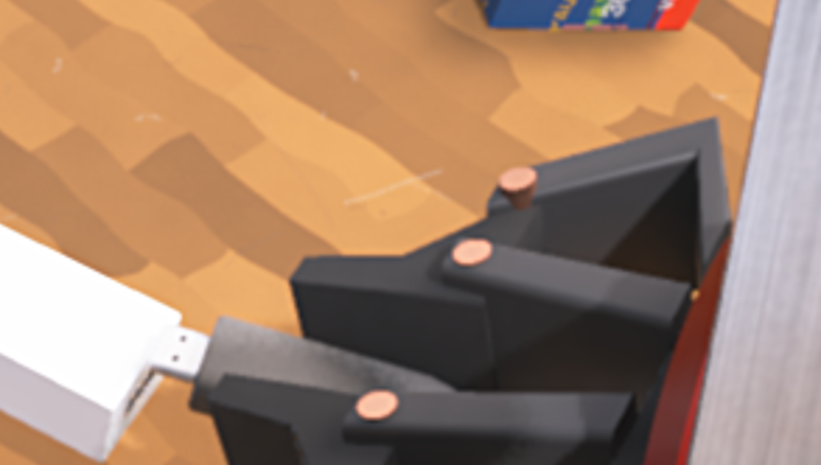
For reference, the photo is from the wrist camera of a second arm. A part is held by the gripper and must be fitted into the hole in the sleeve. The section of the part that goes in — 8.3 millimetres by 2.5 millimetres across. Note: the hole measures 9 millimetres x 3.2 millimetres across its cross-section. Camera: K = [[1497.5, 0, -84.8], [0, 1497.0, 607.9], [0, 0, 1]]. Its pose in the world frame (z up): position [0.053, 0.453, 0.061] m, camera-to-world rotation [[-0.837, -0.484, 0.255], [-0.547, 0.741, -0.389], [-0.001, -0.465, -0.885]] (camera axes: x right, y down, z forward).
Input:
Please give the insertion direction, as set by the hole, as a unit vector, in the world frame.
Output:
[1.00, 0.00, 0.00]

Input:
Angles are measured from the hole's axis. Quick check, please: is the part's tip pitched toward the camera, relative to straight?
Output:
Yes

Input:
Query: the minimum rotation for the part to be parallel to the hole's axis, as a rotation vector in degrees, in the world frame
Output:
[0, 0, -12]

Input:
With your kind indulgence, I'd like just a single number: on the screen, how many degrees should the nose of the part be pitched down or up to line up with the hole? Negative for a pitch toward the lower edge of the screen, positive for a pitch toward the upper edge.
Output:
+10°

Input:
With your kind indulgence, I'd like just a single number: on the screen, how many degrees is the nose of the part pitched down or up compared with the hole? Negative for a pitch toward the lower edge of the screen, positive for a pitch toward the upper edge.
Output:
-10°

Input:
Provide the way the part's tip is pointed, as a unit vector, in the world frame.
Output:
[0.98, 0.20, 0.00]

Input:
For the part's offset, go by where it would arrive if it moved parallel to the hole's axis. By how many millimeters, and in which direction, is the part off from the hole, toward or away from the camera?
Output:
9.7 mm toward the camera

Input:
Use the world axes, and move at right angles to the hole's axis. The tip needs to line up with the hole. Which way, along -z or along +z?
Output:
-z

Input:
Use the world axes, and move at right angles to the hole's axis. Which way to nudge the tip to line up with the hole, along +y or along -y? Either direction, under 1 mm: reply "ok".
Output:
ok
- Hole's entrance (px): [140, 390]
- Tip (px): [155, 346]
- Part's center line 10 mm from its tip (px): [223, 367]
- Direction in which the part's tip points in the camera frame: [-0.93, -0.32, 0.18]
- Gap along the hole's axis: 0.9 mm
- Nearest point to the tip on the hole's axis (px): [146, 392]
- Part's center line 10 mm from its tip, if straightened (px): [218, 378]
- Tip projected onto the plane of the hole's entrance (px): [149, 344]
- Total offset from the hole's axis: 11.6 mm
